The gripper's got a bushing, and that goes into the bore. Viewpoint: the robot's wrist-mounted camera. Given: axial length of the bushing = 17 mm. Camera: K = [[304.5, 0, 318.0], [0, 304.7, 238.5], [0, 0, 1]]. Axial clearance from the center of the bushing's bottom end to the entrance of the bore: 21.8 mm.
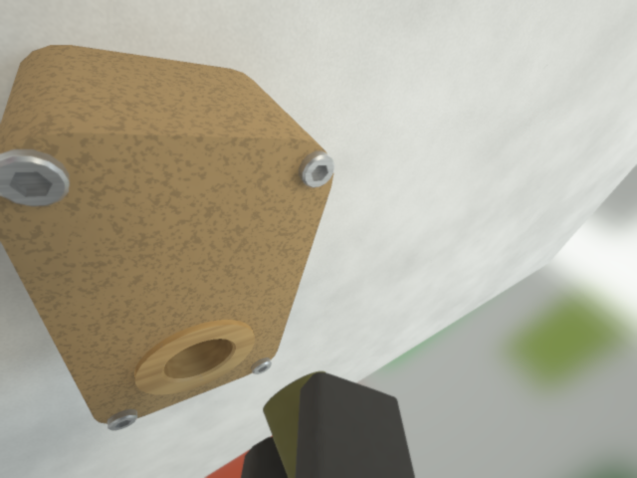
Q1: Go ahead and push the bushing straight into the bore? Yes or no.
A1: No. Move the bushing 18 mm left and 11 mm away from the camera. Then guide it straight in.
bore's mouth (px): [200, 361]
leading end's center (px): [296, 392]
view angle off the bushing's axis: 74.5°
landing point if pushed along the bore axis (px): [259, 313]
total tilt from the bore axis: 0.4°
